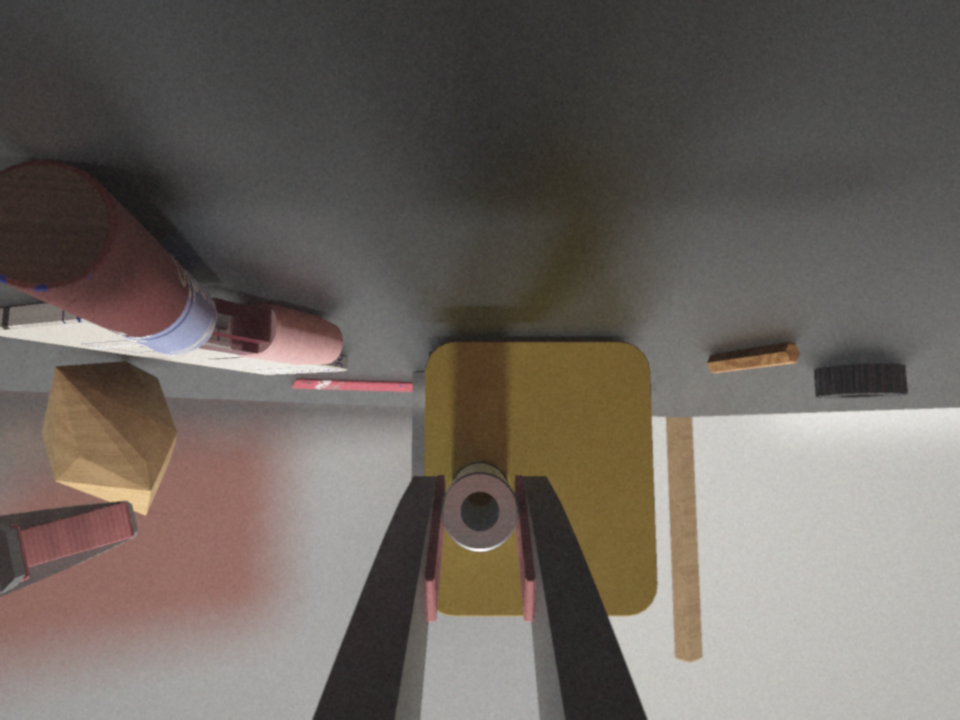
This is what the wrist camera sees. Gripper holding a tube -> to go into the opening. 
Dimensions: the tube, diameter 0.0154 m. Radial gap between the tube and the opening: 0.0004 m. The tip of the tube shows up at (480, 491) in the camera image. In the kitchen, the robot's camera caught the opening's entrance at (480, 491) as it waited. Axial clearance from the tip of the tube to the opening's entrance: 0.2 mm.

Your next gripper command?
It's lined up and straight, so slide it straight in.
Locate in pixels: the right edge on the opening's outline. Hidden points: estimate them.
(510, 491)
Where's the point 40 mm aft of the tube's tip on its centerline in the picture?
(480, 507)
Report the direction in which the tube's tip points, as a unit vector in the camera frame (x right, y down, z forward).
[0.00, 0.13, 0.99]
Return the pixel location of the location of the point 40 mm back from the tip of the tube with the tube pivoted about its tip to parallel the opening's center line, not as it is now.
(479, 506)
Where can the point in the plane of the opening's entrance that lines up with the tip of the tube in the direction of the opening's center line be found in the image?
(480, 491)
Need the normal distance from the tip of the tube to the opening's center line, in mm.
0.2 mm
